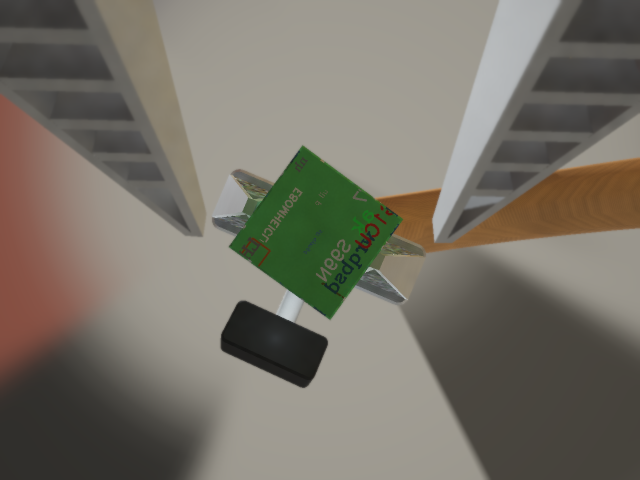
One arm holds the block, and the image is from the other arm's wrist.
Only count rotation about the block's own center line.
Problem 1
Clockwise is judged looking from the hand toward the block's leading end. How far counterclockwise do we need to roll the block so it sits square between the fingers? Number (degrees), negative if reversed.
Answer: -13
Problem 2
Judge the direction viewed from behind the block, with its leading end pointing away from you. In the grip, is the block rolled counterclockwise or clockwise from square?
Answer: counterclockwise
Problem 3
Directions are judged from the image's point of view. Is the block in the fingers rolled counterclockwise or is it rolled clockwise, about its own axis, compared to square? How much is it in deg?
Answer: 13 degrees clockwise
